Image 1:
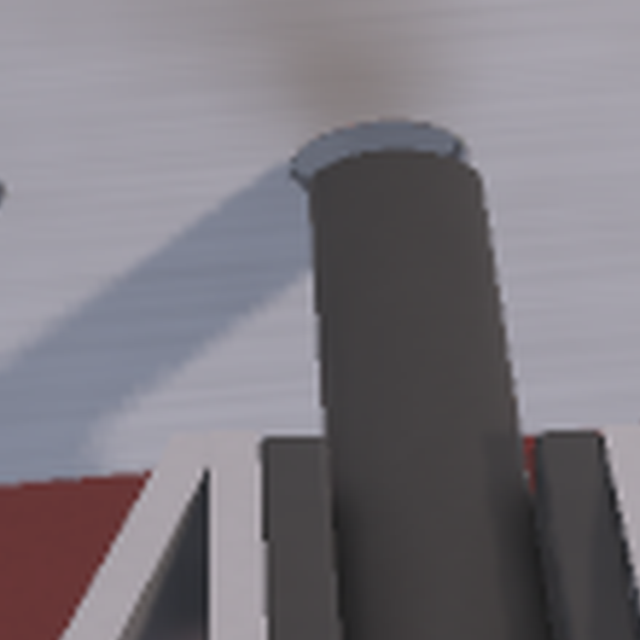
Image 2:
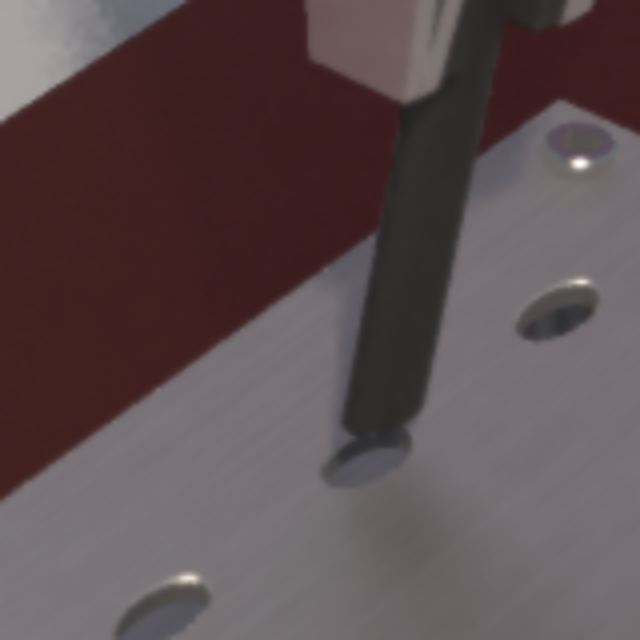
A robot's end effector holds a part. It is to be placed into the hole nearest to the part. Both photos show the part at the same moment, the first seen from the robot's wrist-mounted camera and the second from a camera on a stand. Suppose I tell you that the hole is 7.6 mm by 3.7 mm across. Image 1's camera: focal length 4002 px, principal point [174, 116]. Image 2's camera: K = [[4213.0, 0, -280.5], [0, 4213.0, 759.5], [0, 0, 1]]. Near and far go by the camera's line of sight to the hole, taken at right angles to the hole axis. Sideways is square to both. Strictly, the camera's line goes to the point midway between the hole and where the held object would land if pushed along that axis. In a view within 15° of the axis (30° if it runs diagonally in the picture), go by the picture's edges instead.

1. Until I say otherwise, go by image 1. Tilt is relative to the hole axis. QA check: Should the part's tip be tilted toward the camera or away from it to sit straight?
The tip should be tilted 4° toward the camera.
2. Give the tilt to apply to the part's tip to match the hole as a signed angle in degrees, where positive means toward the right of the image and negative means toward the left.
-8°
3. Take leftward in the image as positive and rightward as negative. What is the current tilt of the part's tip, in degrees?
-8°
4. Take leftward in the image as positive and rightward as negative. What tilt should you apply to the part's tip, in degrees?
8°
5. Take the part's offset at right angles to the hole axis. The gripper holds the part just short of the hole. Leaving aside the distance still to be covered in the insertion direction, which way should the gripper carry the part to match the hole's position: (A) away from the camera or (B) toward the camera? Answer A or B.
A
